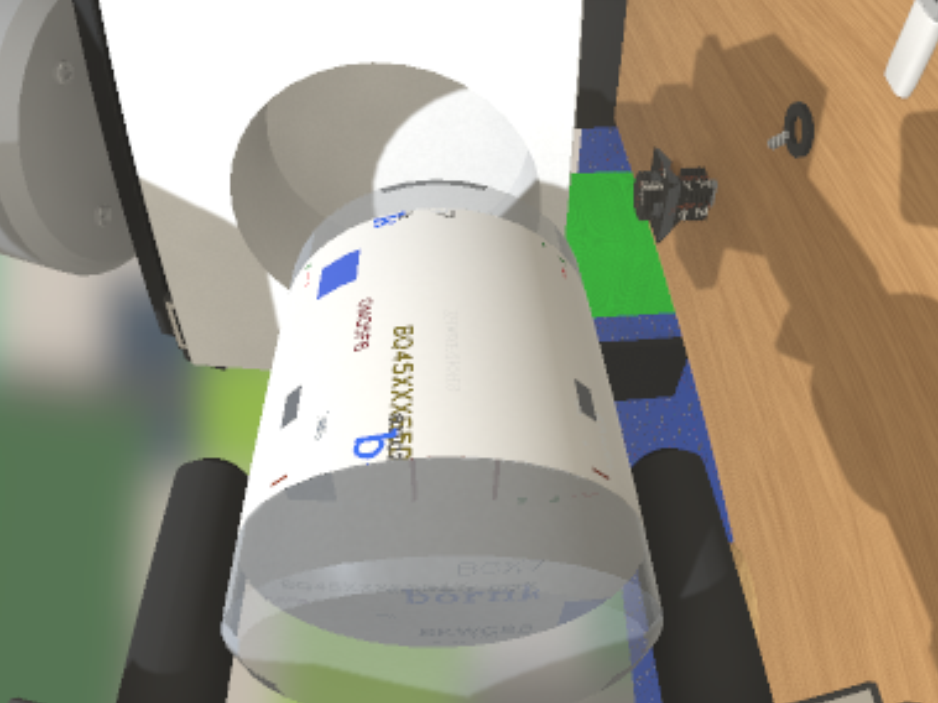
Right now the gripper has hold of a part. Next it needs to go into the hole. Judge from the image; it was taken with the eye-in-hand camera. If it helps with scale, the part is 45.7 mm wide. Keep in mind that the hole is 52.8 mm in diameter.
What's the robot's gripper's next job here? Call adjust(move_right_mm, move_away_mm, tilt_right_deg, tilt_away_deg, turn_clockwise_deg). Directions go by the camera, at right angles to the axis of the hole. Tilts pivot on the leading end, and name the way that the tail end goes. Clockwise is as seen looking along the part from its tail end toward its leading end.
adjust(-10.3, -6.9, -3, 1, 0)
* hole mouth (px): (382, 208)
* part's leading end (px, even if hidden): (436, 295)
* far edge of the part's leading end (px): (422, 383)
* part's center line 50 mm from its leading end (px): (441, 580)
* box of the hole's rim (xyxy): [230, 63, 540, 323]
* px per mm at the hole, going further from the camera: 4.9
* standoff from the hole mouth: 12.4 mm
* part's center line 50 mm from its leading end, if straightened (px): (416, 581)
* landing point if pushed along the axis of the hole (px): (439, 248)
